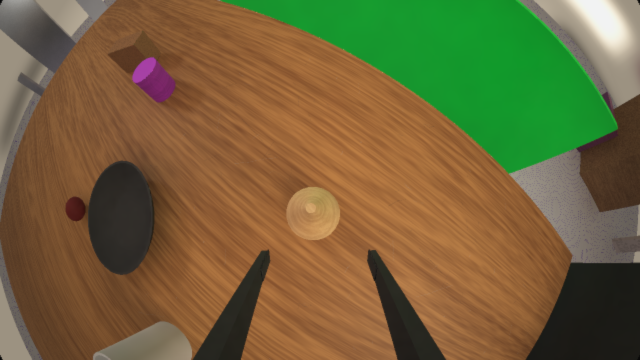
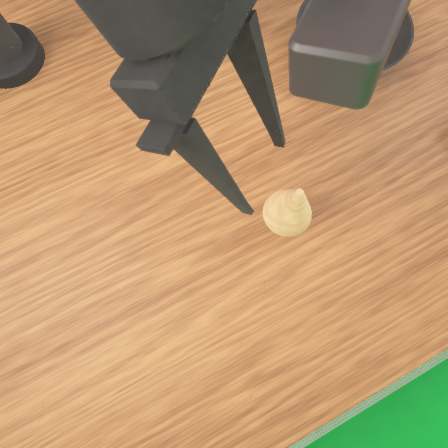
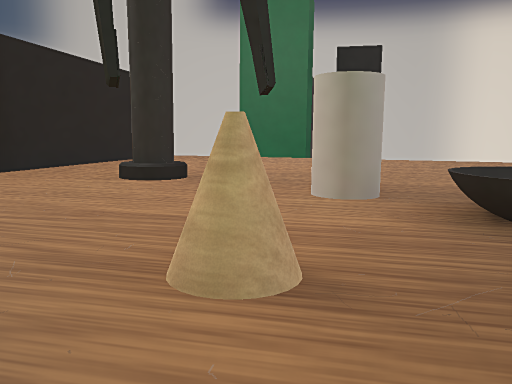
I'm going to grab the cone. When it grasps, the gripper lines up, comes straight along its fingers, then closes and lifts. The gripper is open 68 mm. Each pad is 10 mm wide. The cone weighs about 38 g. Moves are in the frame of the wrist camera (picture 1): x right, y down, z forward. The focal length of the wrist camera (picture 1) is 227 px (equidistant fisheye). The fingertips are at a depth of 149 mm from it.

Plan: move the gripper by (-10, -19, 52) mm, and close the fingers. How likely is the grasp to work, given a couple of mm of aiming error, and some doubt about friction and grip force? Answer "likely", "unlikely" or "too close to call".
likely

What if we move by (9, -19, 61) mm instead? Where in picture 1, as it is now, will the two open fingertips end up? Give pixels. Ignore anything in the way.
(292, 215) and (364, 215)

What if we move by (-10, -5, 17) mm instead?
(261, 241) and (350, 241)

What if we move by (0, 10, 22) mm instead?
(276, 258) and (361, 258)

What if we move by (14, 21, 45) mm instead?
(296, 261) and (371, 260)

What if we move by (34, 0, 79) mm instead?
(319, 231) and (384, 229)

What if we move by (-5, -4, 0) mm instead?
(262, 250) and (360, 250)

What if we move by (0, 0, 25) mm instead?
(276, 245) and (361, 245)
